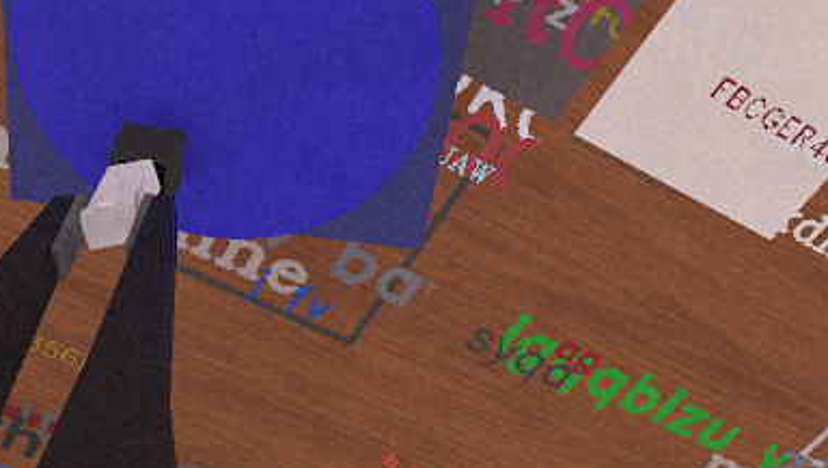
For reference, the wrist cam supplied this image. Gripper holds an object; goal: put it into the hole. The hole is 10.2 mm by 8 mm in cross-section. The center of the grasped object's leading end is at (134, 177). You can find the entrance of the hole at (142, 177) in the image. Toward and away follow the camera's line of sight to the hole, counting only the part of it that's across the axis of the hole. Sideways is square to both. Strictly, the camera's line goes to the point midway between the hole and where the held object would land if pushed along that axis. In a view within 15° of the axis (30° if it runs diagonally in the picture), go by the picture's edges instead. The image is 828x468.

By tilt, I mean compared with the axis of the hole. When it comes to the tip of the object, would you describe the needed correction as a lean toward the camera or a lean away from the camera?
Toward

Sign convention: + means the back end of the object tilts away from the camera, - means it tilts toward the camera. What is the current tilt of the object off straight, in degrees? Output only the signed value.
-3

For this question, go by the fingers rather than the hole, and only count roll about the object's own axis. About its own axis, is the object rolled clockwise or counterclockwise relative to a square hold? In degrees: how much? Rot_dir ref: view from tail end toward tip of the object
Counterclockwise, 11°

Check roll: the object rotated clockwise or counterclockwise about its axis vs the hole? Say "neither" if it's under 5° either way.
Counterclockwise

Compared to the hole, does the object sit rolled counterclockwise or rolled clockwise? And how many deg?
Counterclockwise, 20°

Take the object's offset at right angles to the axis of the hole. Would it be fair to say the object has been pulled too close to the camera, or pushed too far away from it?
pulled

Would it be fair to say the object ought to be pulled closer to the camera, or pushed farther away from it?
pushed
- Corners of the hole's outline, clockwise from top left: (119, 159), (165, 165), (164, 195), (118, 189)
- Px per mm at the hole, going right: 4.5
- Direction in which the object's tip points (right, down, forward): [-0.01, -0.45, 0.89]
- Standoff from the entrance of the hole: 9.3 mm
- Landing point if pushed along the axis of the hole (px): (143, 157)
